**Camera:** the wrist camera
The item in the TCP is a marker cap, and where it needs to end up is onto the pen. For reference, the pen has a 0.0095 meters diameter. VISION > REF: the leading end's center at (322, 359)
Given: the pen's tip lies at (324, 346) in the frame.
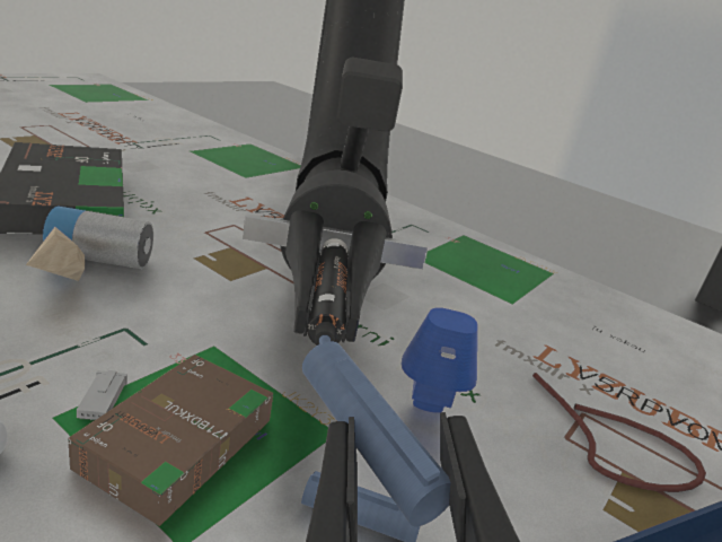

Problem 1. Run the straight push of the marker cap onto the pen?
No. Swing the marker cap's tail end 32° left and 11° closer to the camera, pivoting on its leading end. Shift the marker cap 33.6 mm farther from the camera. Then slide it straight on.
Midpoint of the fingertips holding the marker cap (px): (397, 438)
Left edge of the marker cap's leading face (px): (301, 365)
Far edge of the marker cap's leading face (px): (318, 377)
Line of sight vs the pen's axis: 28°
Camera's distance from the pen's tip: 23.4 cm
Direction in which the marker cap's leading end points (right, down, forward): [-0.52, -0.51, 0.69]
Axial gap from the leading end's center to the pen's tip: 69.9 mm
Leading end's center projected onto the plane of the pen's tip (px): (332, 268)
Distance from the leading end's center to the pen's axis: 33.6 mm
